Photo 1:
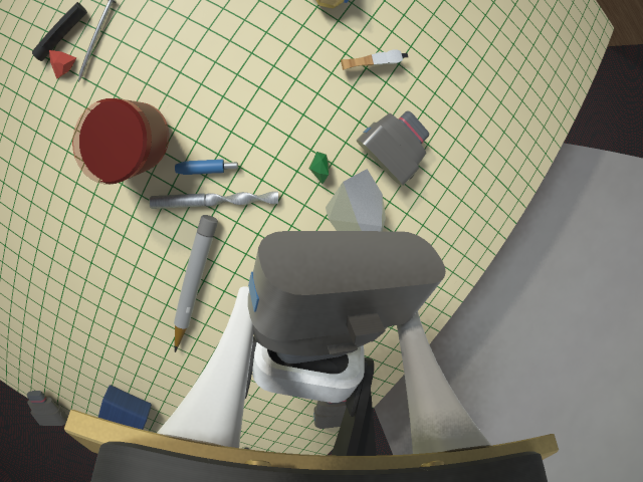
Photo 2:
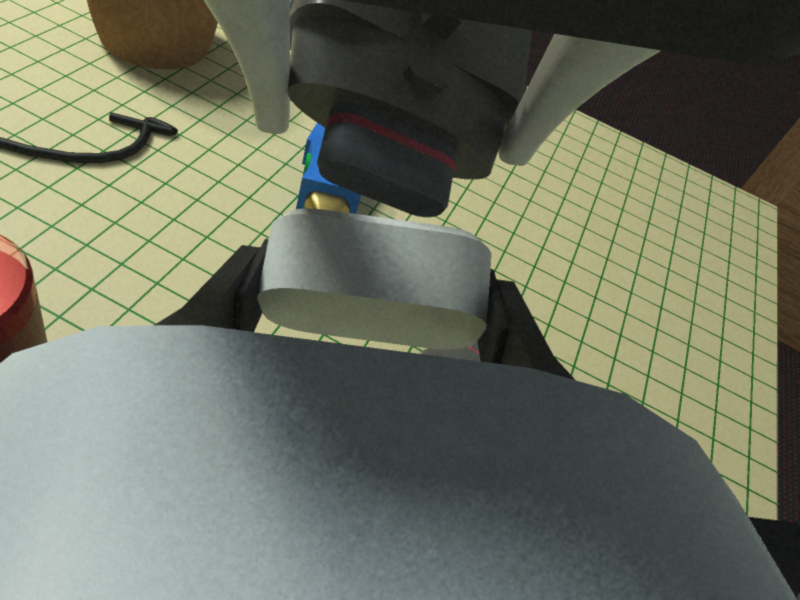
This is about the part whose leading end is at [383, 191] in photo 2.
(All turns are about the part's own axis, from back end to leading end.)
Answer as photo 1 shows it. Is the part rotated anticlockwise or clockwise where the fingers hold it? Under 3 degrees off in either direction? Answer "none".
anticlockwise
